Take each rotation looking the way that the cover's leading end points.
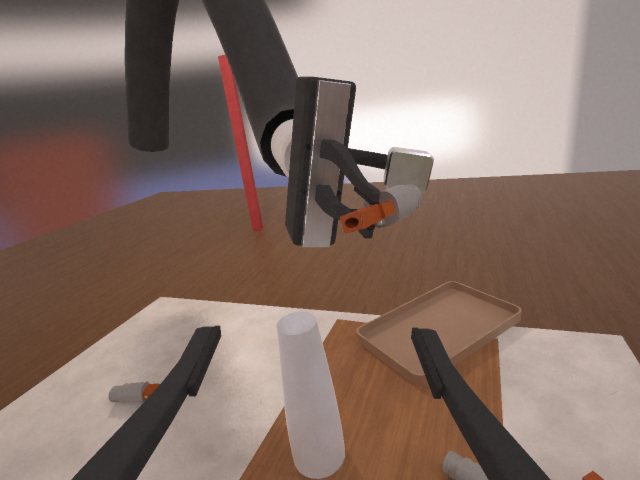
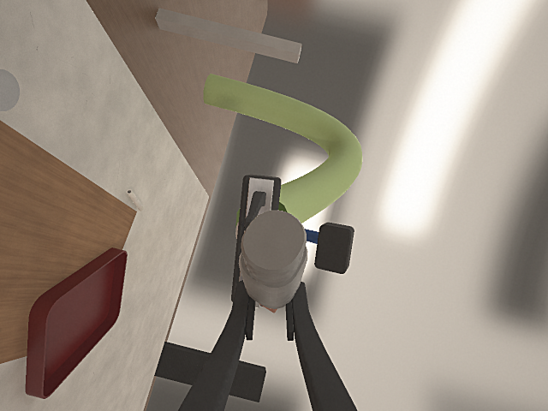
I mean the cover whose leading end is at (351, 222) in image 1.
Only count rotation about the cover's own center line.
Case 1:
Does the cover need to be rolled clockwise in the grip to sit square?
no
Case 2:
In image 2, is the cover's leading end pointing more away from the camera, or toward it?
away
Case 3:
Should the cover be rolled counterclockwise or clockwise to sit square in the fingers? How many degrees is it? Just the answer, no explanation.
30° counterclockwise
